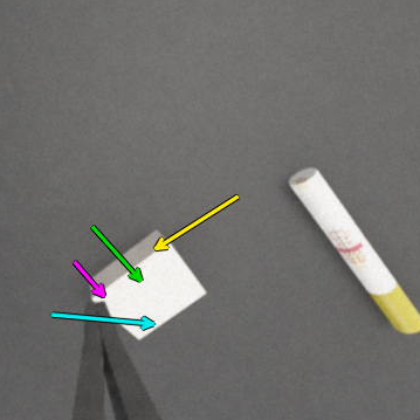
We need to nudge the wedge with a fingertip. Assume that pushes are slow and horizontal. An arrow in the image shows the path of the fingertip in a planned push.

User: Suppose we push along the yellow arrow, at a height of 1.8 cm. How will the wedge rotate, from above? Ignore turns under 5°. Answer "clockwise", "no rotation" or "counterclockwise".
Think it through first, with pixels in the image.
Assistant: The push goes from (237, 197) to (156, 248).
In the image, it goes mostly left.
The center of mass is at (143, 283). Projected to the push's height, it's at (146, 288).
The push's line passes above the center of mass.
Pushing left, above the center of mass, turns it counterclockwise.
Answer: counterclockwise
